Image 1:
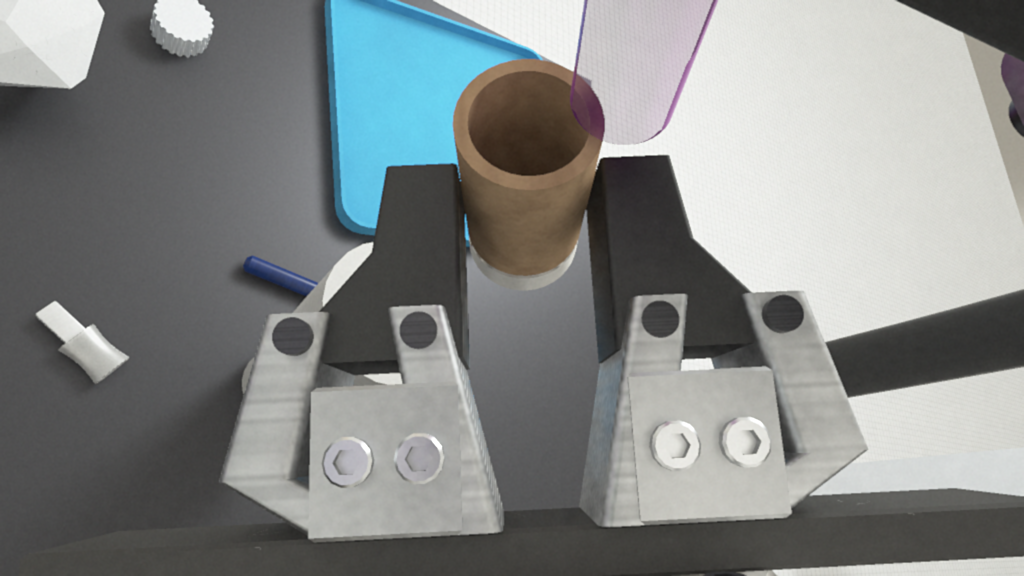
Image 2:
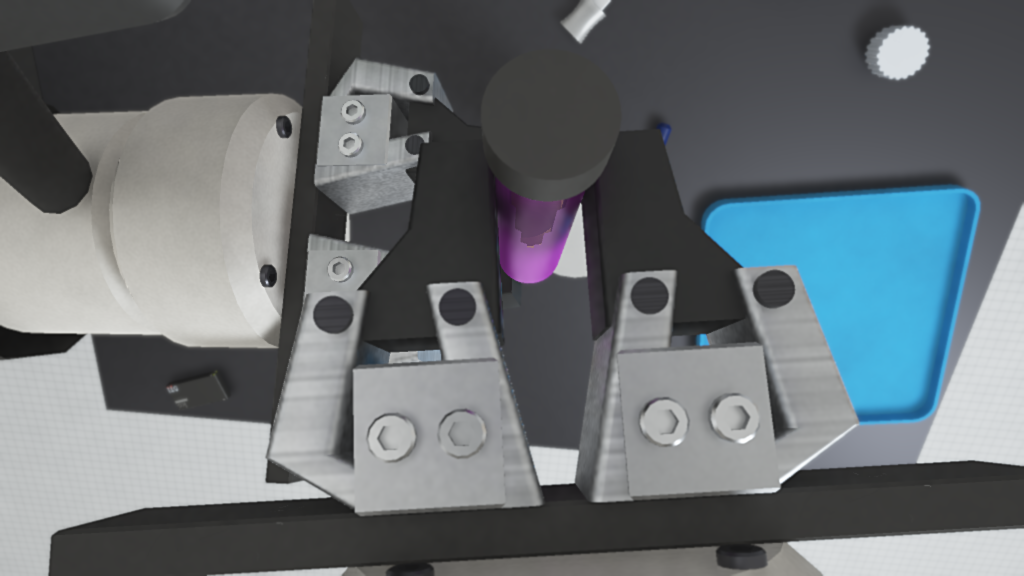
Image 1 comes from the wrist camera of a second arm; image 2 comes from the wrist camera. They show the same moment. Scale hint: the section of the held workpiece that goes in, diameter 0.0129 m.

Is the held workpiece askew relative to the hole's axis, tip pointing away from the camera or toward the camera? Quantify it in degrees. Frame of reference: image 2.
away, 0.4 degrees
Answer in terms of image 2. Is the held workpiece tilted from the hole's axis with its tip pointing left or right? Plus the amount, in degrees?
left, 1.5 degrees
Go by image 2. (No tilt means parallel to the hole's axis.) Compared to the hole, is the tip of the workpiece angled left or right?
Left.
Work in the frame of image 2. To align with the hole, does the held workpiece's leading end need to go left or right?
left
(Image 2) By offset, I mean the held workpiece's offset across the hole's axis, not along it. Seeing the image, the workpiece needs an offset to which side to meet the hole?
The left
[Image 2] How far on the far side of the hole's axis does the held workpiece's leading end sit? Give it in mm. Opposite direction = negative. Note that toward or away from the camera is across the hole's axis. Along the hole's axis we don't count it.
-11
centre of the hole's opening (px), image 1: (528, 121)
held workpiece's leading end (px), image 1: (620, 105)
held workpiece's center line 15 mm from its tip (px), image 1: (645, 15)
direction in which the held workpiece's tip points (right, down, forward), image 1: [-0.01, 0.36, 0.93]
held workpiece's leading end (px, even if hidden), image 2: (528, 253)
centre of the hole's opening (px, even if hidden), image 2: (525, 202)
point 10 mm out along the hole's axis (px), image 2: (525, 186)
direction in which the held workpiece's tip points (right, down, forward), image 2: [-0.01, 0.19, 0.98]
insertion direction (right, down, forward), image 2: [0.01, 0.19, 0.98]
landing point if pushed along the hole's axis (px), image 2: (528, 255)
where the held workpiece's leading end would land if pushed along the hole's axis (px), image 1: (619, 111)
